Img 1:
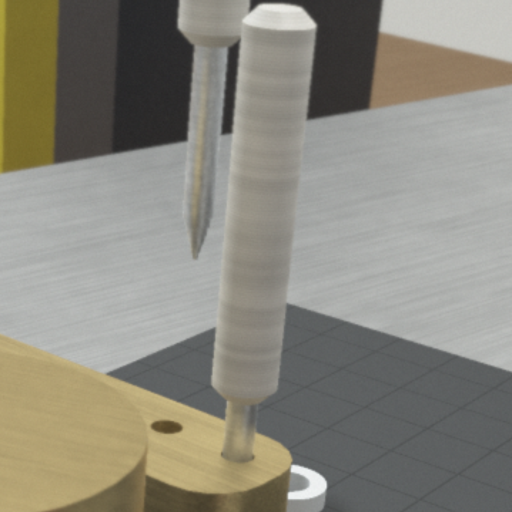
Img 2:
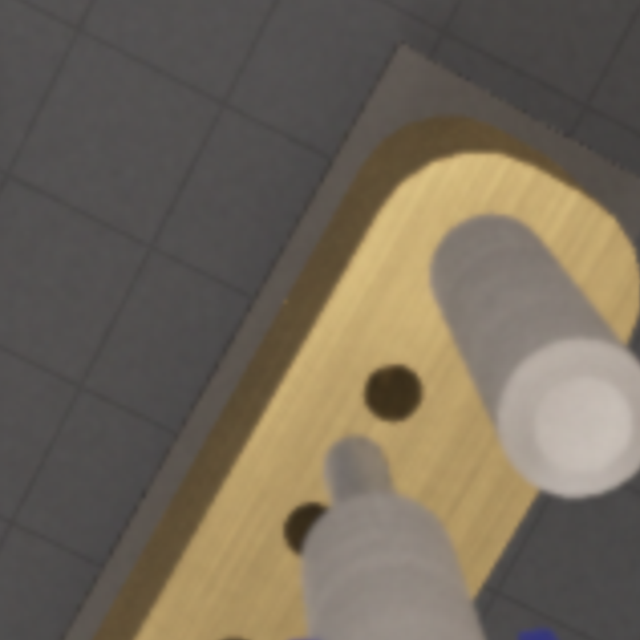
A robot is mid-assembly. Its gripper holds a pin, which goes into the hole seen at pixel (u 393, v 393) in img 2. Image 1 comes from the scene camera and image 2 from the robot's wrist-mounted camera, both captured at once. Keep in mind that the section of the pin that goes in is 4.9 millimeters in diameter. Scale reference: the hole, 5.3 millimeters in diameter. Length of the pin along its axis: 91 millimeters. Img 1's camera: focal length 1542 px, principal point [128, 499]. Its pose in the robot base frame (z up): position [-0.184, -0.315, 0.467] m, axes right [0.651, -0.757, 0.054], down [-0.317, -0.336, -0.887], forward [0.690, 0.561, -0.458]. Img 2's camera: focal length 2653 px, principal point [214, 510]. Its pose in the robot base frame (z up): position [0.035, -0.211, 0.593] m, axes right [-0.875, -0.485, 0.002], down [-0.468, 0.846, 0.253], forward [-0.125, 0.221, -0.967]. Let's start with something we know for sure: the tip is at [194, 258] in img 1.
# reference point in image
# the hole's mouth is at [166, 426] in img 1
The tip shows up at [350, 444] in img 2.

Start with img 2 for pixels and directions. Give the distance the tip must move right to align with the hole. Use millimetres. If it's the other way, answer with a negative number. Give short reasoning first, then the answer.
Tip at [350, 444], hole at [393, 393]
Gap along the axis ≈ 27.1 mm
Pushed straight in, it lands at [334, 374]
Its miss has a component of 59.2 px left
Scale that way ≈ 11.32 px/mm
Offset = 59.2 / 11.32 = 5.2 mm
Answer: 5.2
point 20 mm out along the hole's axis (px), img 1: [175, 311]
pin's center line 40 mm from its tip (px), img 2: [382, 588]
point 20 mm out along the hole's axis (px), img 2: [410, 445]
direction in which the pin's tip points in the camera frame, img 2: [0.00, -0.25, 0.97]
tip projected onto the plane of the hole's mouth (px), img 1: [182, 415]
